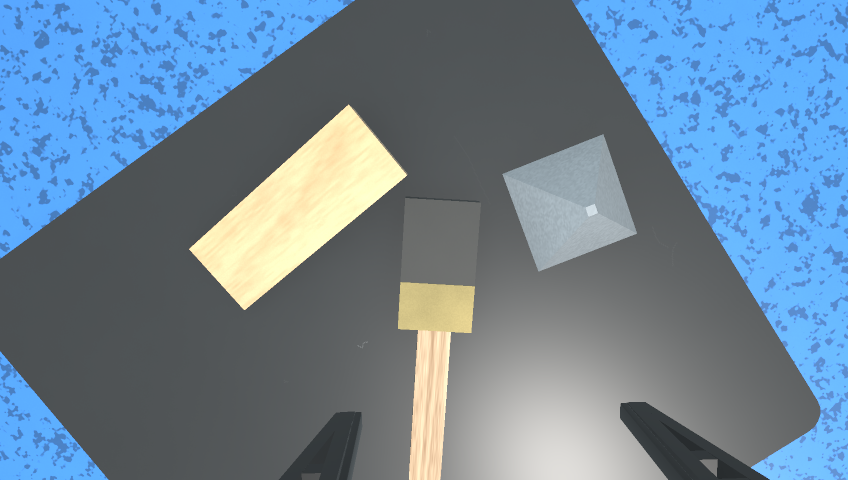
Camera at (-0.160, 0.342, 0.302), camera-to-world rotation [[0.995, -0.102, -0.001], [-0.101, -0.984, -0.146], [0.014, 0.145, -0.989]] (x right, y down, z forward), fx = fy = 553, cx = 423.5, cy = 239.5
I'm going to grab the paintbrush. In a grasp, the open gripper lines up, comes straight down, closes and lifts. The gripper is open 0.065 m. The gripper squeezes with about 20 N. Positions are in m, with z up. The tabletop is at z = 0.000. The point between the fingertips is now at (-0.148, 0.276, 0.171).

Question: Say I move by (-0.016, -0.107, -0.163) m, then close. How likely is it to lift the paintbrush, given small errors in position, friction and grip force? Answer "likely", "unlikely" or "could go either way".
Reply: likely
